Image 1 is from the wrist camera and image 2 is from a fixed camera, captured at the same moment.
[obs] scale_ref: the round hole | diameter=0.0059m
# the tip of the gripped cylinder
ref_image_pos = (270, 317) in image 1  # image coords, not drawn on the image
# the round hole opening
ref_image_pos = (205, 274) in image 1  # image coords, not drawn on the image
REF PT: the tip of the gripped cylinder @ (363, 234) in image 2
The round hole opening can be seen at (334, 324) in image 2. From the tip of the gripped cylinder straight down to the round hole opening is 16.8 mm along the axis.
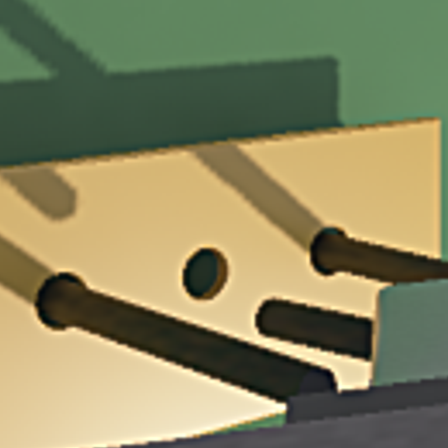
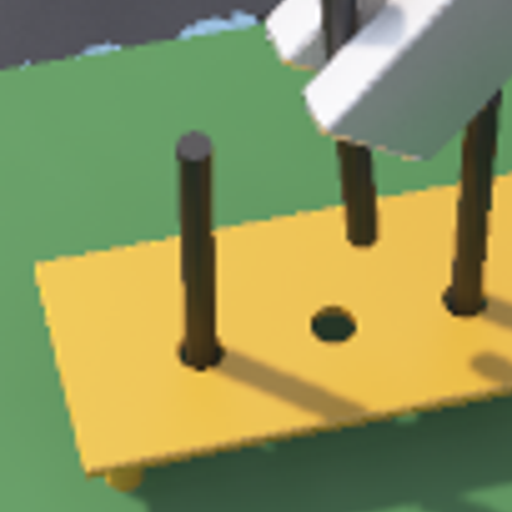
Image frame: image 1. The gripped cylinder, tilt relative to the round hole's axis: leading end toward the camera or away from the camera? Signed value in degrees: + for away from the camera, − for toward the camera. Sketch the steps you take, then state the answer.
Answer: If it were straight, the gripped cylinder would be seen about 39° from end-on
It's seen about 43° from end-on
Its tail end leans 43 - 39 = 4° away from the camera, so its leading end points toward the camera
Answer: -4

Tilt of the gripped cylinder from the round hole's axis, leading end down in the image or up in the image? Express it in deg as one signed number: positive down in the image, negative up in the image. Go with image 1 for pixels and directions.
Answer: +3

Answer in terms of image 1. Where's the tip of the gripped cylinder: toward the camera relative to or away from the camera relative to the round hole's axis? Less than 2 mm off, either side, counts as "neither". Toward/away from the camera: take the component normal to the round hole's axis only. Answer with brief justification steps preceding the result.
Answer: Image 1: leading end at (270, 317), round hole at (205, 274)
Image 2: leading end at (363, 234), round hole at (334, 324)
Let g be the gap along the axis, d the offset away from image 1's camera, and s the offset downward in image 1
s ≈ 2.4 mm
In image 1 it looks 7.5 mm out along the axis: 0.59 g + 0.81 d - 0.01 s = 7.5
In image 2 it looks 3.2 mm across the axis (right is positive): -0.99 d + 0.14 s = 3.2
Solving: g = 16.7 mm, d = -2.9 mm
Answer: toward
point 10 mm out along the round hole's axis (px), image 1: (259, 290)
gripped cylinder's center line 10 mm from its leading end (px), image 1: (339, 333)
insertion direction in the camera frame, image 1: [-0.71, -0.10, 0.69]
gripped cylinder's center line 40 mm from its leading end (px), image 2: (341, 35)
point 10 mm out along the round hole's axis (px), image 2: (335, 279)
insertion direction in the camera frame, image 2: [-0.04, 0.53, 0.85]
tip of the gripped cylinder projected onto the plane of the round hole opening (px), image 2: (360, 313)
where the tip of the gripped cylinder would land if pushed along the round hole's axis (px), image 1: (177, 288)
